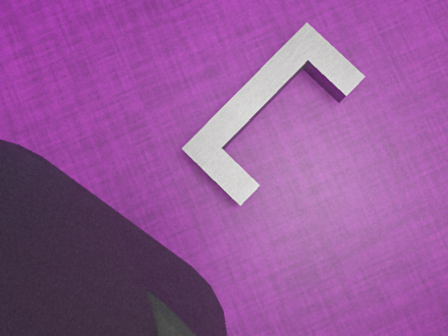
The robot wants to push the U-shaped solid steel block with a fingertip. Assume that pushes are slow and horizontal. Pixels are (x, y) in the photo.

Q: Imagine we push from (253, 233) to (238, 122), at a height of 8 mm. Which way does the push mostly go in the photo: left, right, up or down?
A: up

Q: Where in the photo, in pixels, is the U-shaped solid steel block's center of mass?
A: (264, 107)

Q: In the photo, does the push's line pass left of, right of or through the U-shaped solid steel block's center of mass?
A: Left of it

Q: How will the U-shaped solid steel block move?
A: It slides, and turns clockwise by about 15° (seen from above).
